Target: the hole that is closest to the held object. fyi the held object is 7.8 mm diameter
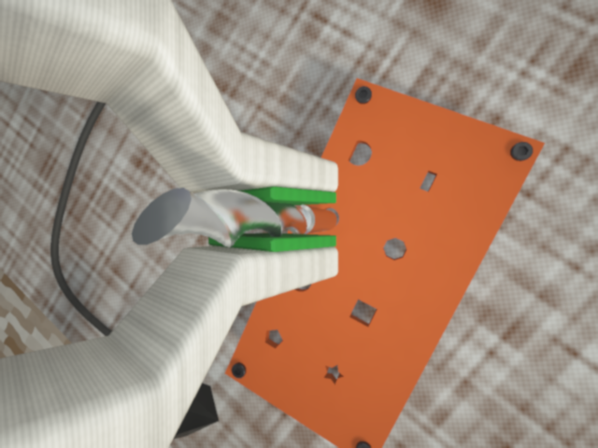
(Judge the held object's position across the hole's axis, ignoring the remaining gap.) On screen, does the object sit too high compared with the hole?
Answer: No
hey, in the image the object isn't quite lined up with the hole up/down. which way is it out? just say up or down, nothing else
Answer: down
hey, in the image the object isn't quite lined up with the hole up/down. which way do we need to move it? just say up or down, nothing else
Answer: up
